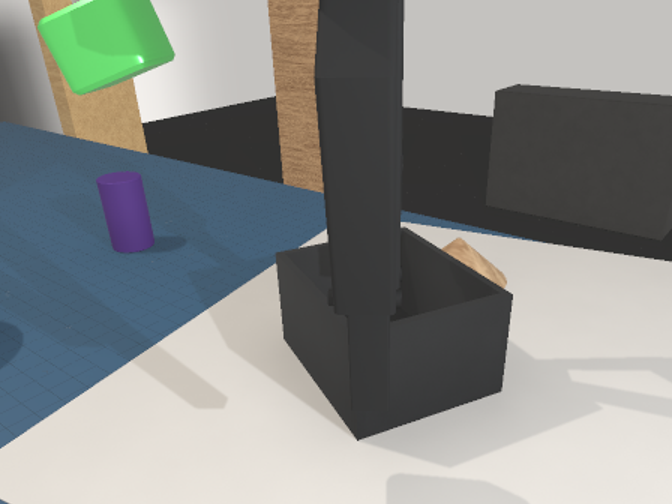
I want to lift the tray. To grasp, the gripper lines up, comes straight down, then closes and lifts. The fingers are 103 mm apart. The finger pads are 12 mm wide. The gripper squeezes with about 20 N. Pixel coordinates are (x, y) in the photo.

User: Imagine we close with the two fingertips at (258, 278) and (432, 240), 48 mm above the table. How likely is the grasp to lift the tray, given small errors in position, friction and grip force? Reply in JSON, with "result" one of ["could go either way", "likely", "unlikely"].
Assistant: {"result": "likely"}
